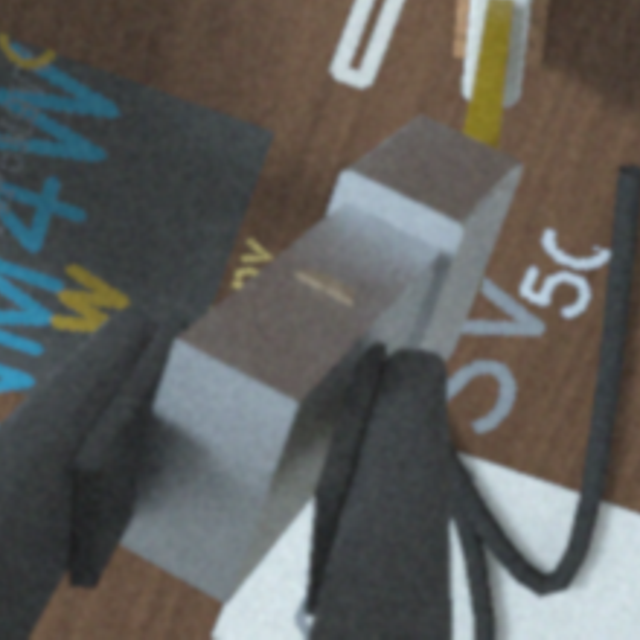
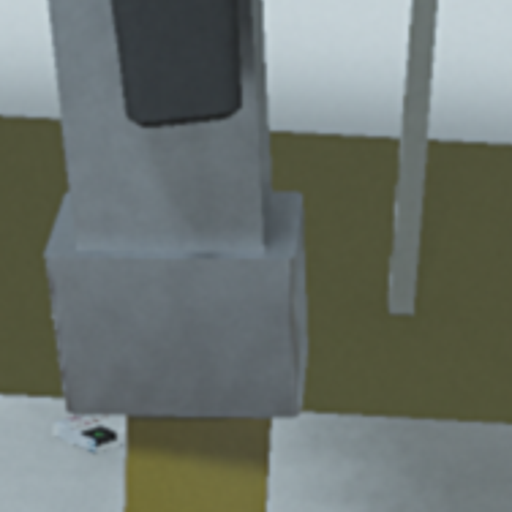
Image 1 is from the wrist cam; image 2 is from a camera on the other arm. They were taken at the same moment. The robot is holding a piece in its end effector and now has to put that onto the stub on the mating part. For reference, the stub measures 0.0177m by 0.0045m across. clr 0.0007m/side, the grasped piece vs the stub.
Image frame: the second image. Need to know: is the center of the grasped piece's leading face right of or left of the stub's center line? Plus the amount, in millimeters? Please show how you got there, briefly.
Leading end at [189, 381], stub at [198, 413]
Gap along the axis ≈ 5.8 mm
Pushed straight on, it lands at [187, 425]
Its miss has a component of 11.0 px left
Scale that way ≈ 8.2 px/mm
Offset = 11.0 / 8.2 = 1.3 mm
Answer: 1.3 mm left
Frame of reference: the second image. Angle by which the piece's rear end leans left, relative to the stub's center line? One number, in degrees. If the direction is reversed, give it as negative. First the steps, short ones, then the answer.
Leading end at [189, 381]
30 mm back along its center line: [171, 161]
If it were straight, that would be at [199, 134]
The difference has a component of 25.7 px left
At about 8.92 px/mm, that's 25.7 / 8.92 = 2.9 mm
Its rear end leans asin(2.9 / 30) = 6° that way, so its leading end points right
Answer: 6
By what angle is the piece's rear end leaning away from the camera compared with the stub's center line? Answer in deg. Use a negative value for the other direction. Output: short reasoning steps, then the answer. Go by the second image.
If it were straight, the piece would be seen about 70° from end-on
It's seen about 54° from end-on
Its rear end leans 70 - 54 = 16° toward the camera, so its leading end points away from the camera
Answer: -16
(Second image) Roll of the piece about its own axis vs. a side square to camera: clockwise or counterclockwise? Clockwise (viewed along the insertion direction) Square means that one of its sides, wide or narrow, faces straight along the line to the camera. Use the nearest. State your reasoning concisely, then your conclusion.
Across its leading end, its midline runs from [75, 379] to [304, 382]
Square to the camera, that would run from [73, 390] to [304, 371]
So it's rolled about 9° clockwise
Answer: Clockwise
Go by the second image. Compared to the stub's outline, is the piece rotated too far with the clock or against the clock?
with
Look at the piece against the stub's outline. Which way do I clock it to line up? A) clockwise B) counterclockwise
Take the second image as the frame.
B
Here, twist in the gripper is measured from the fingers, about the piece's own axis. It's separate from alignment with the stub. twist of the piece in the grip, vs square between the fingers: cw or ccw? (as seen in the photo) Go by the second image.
cw
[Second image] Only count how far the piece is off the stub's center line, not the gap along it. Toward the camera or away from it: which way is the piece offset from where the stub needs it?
Toward
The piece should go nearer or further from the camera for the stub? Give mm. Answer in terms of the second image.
Further, 4.3 mm.
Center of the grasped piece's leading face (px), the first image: [435, 235]
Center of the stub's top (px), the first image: [470, 227]
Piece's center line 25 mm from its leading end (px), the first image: [352, 319]
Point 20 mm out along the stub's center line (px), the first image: [457, 319]
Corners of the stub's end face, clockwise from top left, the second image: [125, 407], [266, 406], [272, 419], [128, 420]
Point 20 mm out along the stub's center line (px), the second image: [205, 257]
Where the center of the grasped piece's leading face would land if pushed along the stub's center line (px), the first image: [439, 211]
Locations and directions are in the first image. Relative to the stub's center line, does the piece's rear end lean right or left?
Left
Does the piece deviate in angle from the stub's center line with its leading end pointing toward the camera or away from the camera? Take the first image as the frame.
Away
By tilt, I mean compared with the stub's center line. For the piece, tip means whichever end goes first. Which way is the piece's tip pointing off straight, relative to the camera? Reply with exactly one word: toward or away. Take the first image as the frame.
away
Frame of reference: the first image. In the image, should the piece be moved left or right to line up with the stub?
Right
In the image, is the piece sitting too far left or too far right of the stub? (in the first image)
Left
